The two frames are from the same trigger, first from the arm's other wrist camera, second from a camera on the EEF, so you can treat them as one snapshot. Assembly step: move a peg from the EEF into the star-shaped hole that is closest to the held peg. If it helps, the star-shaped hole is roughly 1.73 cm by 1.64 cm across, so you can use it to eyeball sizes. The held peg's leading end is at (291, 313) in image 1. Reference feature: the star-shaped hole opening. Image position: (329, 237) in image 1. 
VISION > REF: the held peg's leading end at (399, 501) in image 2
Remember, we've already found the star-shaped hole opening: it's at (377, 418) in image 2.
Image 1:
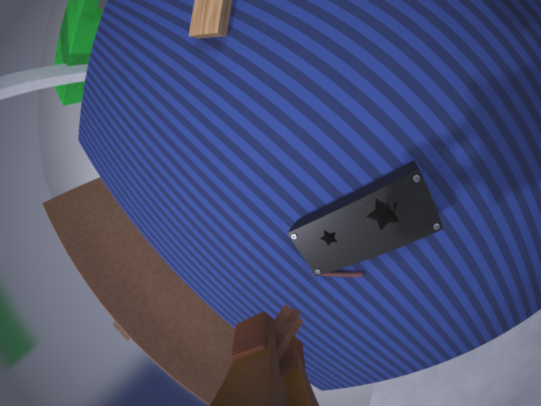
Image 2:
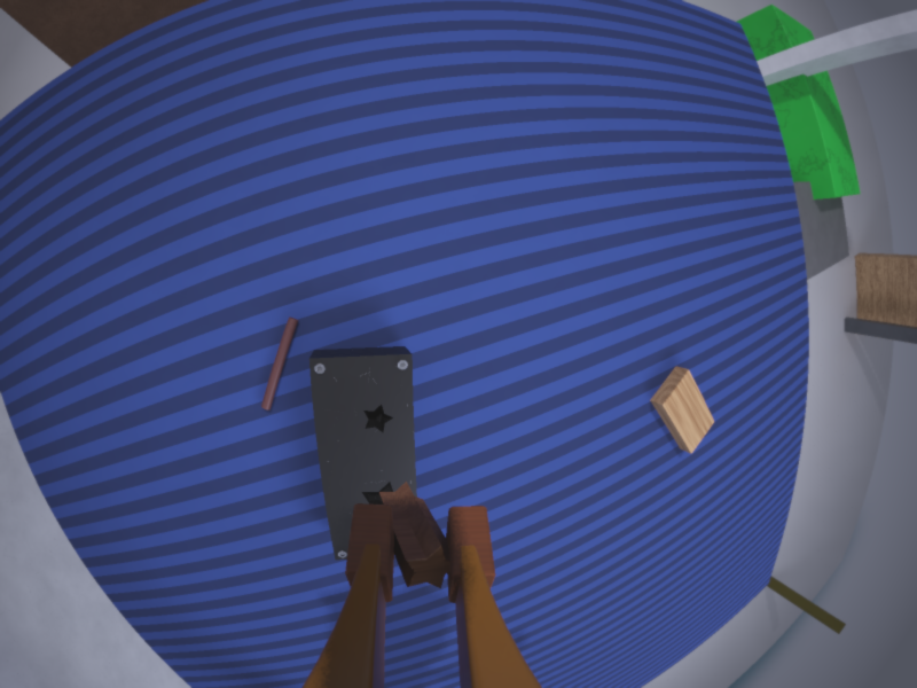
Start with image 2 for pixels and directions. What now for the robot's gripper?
Swing the peg's rear end 5° to the left, pivoting on its leading end. Move the peg 0.8 mm away from the viewer. Then push it straight in.
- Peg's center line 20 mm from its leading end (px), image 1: (276, 337)
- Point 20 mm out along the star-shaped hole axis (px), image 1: (323, 250)
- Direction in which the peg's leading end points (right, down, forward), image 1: [0.48, -0.32, 0.82]
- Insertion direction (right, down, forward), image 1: [0.43, -0.39, 0.82]
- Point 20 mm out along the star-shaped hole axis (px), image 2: (380, 431)
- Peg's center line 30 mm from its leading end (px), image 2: (424, 554)
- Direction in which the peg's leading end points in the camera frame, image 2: [-0.35, -0.14, 0.93]
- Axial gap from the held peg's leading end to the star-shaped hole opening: 90.4 mm
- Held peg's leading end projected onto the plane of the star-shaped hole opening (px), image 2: (377, 417)
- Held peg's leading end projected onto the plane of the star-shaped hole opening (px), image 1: (328, 238)
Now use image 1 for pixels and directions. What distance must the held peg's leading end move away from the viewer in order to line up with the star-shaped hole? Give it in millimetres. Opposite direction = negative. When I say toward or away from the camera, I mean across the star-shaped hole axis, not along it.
-0.5
